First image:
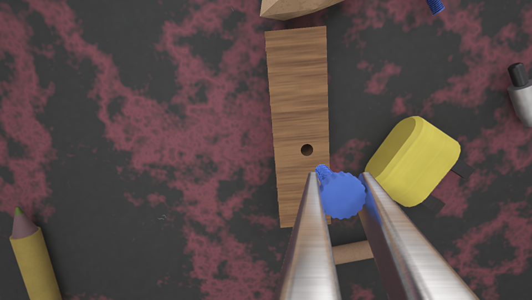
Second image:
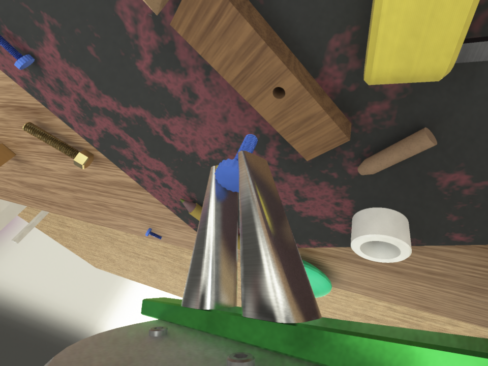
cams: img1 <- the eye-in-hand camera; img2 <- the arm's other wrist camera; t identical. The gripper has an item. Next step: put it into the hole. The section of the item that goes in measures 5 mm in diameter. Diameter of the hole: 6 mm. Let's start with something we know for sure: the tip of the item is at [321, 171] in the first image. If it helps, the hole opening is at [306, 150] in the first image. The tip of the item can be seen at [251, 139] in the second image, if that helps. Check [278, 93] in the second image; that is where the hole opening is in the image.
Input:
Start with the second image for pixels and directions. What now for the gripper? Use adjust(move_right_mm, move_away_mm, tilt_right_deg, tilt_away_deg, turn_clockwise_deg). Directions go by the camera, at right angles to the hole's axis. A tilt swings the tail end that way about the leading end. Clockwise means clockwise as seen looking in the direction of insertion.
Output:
adjust(2.1, 0.2, 0, 2, 0)
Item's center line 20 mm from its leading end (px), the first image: [341, 195]
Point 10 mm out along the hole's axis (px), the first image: [310, 155]
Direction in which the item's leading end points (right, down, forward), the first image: [-0.03, -0.23, 0.97]
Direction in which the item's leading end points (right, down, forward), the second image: [0.31, -0.71, 0.63]
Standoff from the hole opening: 36 mm
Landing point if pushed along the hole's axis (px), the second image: [274, 90]
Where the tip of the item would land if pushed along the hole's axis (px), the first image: [305, 146]
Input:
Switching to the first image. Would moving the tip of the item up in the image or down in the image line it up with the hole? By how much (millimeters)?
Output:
Down, 2 mm
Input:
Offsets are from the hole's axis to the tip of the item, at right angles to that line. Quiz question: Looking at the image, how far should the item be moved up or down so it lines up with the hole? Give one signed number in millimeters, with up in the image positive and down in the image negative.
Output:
-2 mm
